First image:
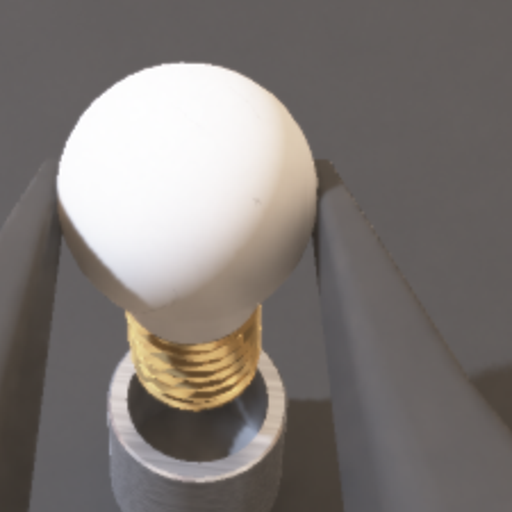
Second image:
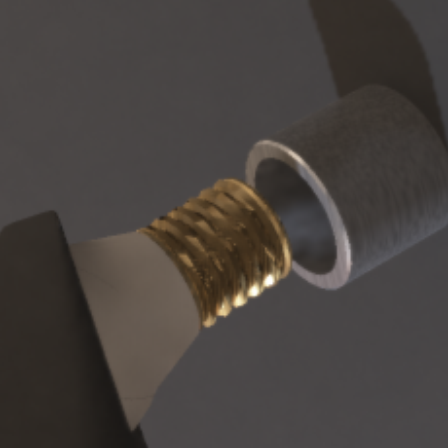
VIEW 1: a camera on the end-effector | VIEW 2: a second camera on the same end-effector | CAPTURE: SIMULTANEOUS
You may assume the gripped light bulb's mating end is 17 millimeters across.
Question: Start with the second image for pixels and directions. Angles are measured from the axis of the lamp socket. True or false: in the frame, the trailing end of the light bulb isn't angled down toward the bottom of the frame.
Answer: False
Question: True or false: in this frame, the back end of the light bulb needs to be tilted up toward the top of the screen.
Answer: True
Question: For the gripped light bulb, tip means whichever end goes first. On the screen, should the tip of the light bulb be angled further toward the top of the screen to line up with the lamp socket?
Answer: No
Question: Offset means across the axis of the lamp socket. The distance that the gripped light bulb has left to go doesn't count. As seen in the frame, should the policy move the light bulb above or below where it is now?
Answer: Below
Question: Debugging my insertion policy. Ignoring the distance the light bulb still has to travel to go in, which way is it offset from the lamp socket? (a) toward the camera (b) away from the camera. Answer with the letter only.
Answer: b
